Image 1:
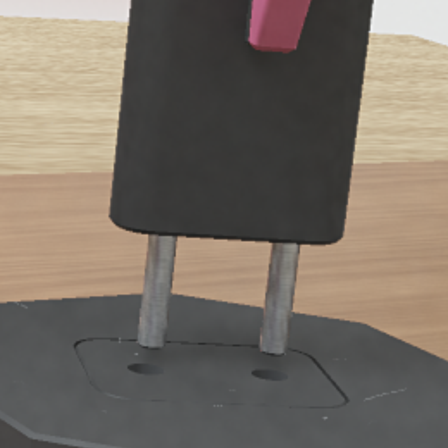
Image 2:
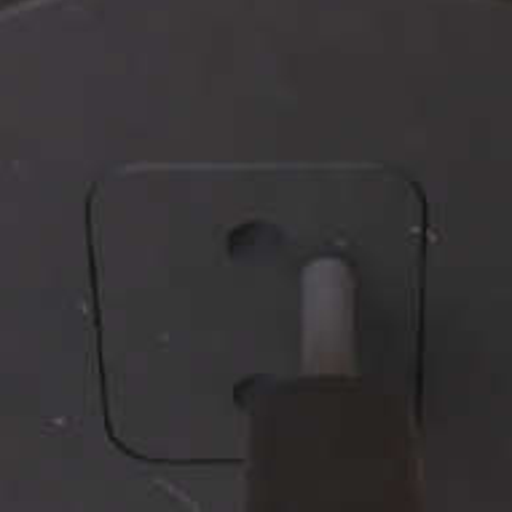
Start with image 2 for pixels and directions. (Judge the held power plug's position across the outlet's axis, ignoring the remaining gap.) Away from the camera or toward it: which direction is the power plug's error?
Away from the camera.

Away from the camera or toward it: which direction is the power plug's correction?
Toward the camera.

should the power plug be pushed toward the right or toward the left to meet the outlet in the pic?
toward the left

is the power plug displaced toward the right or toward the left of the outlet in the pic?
toward the right

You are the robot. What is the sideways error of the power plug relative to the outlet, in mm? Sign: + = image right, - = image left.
+6 mm
